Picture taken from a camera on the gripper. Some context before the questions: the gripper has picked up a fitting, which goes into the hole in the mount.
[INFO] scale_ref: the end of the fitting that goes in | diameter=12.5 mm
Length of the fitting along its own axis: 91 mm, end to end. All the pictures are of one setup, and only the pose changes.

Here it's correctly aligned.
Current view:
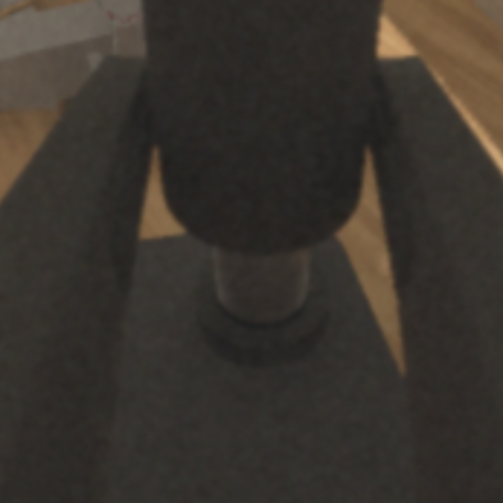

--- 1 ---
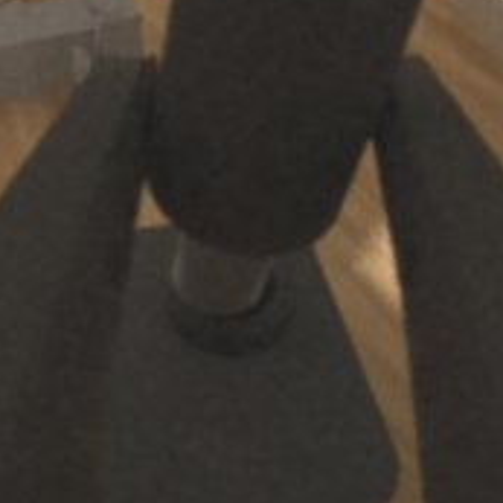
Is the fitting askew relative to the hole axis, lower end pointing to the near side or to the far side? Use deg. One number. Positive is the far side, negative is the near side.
2.0

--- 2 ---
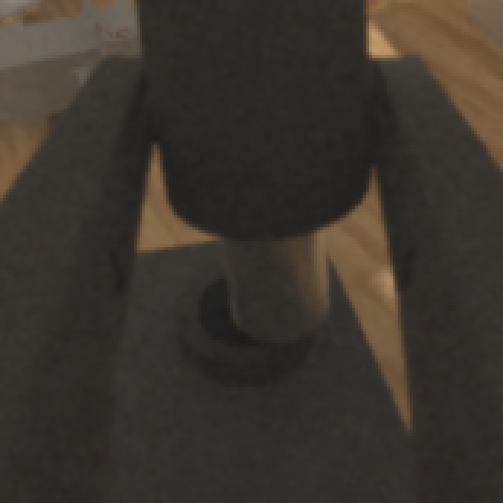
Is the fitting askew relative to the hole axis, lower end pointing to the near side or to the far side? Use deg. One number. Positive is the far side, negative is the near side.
-8.7

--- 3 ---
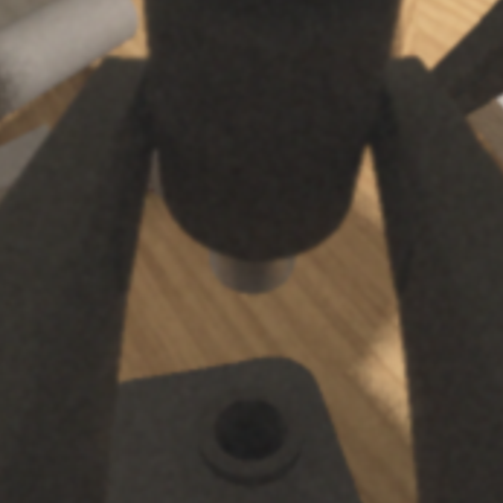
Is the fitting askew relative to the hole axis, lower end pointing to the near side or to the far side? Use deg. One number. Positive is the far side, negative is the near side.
11.7
